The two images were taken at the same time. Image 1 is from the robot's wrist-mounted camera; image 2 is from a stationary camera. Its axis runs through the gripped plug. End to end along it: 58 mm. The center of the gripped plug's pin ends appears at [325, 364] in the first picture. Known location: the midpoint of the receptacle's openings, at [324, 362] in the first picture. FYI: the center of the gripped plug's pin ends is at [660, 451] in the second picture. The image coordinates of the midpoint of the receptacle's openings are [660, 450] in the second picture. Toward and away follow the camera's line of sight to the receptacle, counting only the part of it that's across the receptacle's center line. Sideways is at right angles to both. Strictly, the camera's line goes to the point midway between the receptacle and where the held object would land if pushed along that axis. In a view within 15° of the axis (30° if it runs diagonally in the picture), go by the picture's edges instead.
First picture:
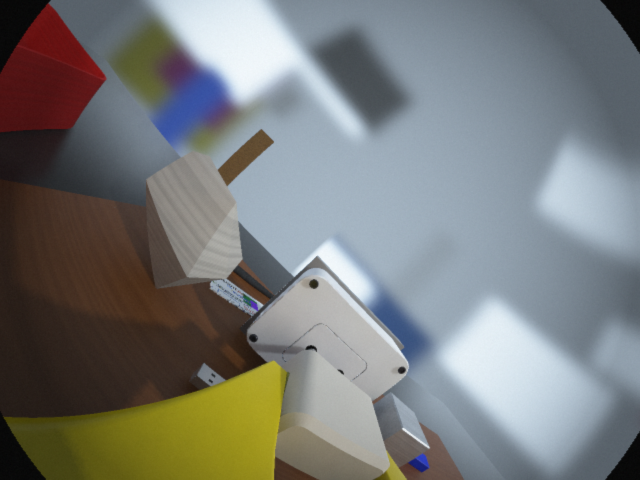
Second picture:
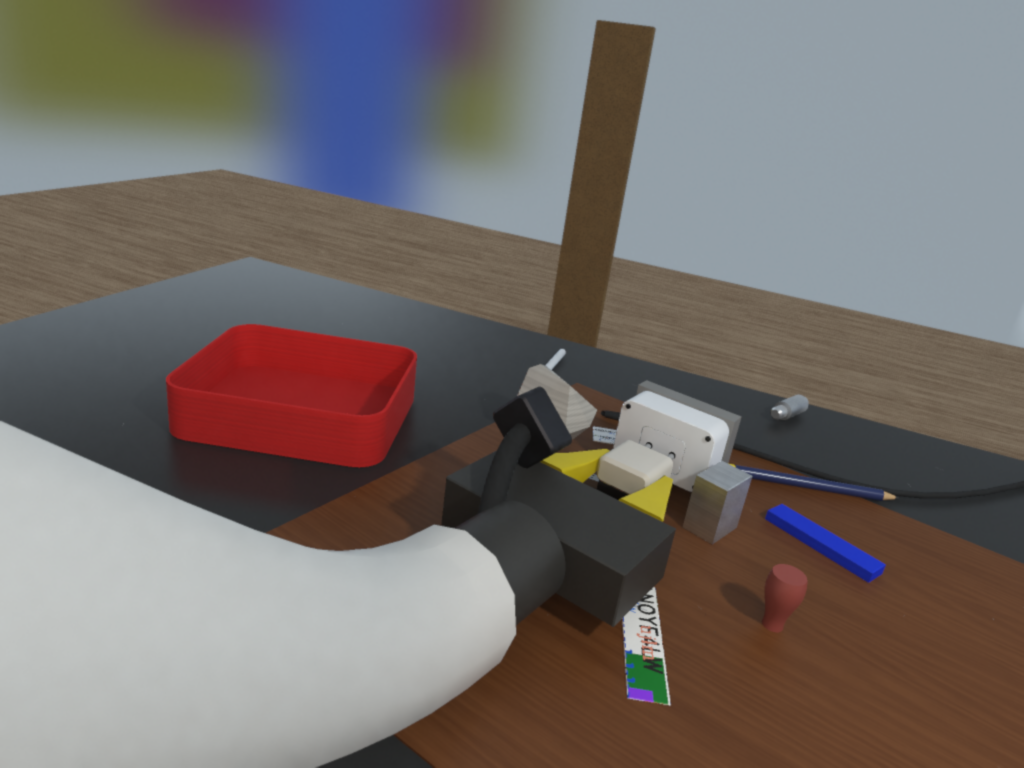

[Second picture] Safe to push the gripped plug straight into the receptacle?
Yes. It's lined up and straight, so slide it straight in.
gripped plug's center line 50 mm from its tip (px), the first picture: [325, 443]
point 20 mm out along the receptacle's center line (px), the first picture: [324, 386]
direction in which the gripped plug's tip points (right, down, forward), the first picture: [0.00, 0.00, 1.00]
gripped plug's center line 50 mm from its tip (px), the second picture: [626, 474]
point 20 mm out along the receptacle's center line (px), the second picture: [647, 459]
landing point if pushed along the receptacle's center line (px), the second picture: [661, 450]
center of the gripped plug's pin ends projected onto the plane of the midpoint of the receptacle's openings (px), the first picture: [325, 363]
